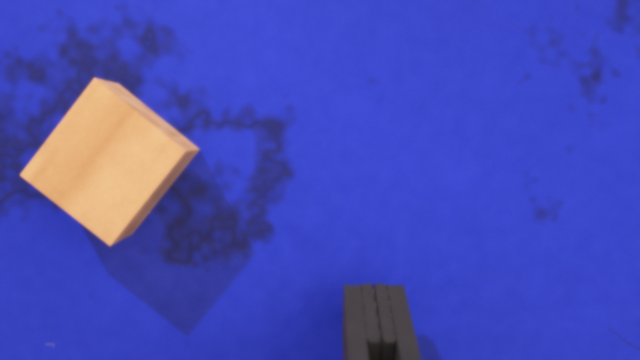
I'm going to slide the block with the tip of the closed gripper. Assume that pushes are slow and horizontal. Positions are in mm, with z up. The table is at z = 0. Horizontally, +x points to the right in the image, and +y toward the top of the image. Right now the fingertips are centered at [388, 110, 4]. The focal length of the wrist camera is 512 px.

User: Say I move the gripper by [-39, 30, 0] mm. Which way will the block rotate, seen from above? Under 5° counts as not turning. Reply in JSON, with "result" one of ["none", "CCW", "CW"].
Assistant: {"result": "CCW"}
